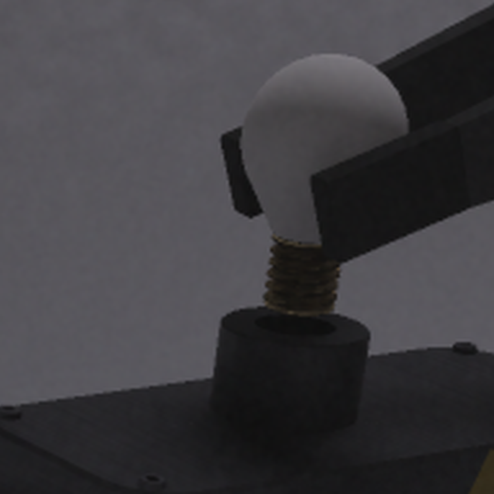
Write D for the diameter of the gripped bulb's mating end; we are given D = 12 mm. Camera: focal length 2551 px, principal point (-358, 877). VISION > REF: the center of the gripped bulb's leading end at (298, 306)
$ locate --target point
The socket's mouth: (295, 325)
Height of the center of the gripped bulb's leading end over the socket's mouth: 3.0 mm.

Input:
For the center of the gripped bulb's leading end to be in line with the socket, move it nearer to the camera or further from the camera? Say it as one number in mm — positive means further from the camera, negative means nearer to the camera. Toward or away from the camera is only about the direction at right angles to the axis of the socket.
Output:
-1
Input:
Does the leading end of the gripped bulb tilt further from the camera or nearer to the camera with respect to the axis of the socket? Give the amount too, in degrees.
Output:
further, 2°
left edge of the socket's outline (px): (254, 321)
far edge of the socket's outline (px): (297, 315)
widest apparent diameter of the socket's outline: 82 px
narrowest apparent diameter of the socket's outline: 21 px
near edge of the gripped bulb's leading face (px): (297, 316)
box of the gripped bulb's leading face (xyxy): [262, 295, 334, 316]
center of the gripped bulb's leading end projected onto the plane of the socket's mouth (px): (296, 324)
